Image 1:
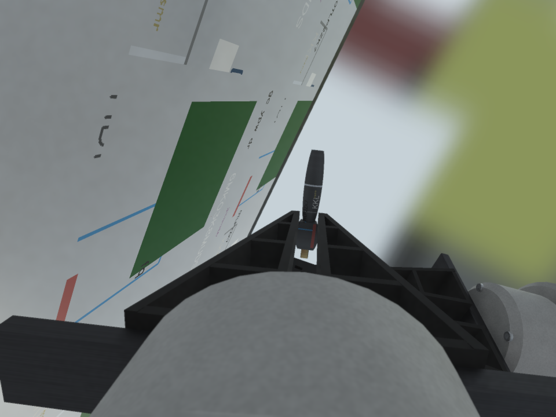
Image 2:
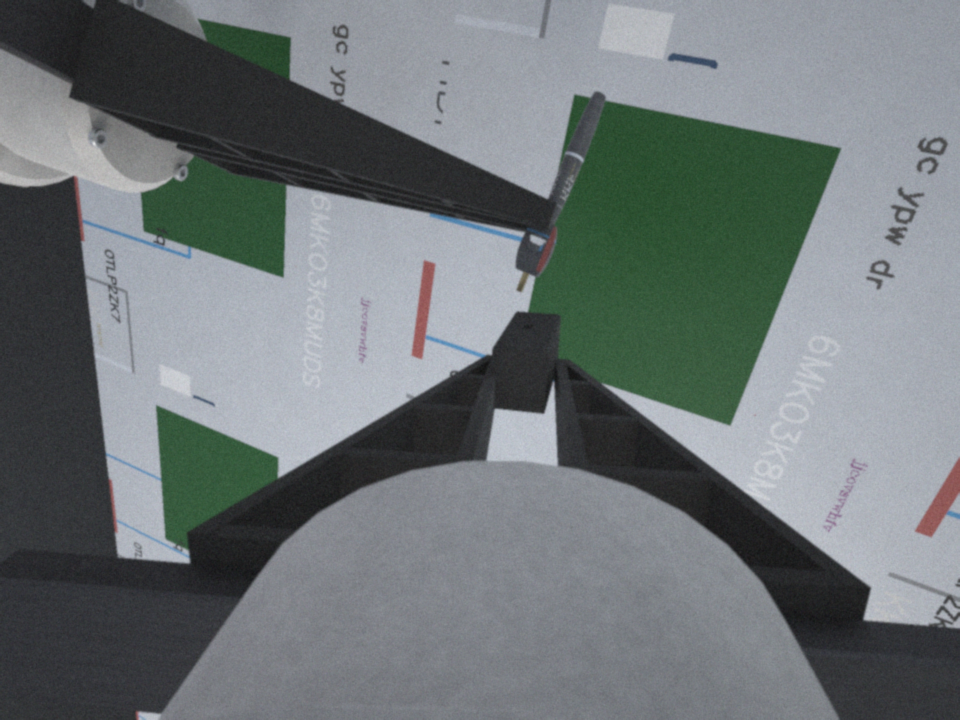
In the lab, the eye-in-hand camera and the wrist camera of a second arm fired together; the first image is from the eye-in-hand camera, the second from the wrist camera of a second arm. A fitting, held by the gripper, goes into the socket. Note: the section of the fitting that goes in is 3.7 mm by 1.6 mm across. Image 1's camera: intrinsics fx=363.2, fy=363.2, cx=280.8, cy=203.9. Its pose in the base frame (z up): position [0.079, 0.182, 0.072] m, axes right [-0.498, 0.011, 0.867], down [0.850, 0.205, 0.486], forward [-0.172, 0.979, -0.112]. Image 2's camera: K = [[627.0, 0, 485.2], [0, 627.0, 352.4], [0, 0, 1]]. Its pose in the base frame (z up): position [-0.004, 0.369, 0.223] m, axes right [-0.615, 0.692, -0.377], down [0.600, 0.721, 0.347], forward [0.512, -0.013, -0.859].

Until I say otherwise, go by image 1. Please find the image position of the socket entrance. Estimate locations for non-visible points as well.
[298, 267]

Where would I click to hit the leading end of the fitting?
[303, 257]

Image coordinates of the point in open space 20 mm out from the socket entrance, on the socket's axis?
[311, 237]

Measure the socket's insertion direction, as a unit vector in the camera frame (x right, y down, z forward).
[-0.29, 0.81, 0.51]

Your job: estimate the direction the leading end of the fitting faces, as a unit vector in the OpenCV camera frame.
[-0.11, 0.97, 0.21]

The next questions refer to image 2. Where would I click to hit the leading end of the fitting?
[519, 291]

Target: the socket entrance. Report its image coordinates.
[527, 326]

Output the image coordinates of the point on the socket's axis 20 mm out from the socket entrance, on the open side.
[531, 250]

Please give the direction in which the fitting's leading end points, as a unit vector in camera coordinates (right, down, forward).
[-0.38, 0.92, 0.12]

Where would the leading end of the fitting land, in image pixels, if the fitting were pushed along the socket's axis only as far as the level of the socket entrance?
[517, 325]

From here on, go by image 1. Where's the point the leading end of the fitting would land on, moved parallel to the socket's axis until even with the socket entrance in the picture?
[298, 271]

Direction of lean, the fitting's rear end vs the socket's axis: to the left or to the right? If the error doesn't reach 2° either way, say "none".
left

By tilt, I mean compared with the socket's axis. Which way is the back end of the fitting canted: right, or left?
It's canted left.

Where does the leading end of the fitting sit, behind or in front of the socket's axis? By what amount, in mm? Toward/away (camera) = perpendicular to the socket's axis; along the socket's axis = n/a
in front, 2.7 mm

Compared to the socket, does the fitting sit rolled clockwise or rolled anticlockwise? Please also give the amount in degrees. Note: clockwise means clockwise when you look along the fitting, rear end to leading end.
Can't tell exactly from this view: probably between 19.0° clockwise and 13.0° anticlockwise. A closer look or another angle would help.

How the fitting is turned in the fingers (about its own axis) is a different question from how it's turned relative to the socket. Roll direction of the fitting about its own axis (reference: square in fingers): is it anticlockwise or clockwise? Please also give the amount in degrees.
Unclear from this view: probably between 8.0° clockwise and 24.0° anticlockwise. I'd look again from closer, or from another side.

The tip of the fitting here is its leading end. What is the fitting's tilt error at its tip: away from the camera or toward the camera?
The tip is off by 16.6° toward the camera.

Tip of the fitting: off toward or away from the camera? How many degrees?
Toward, 16.6°
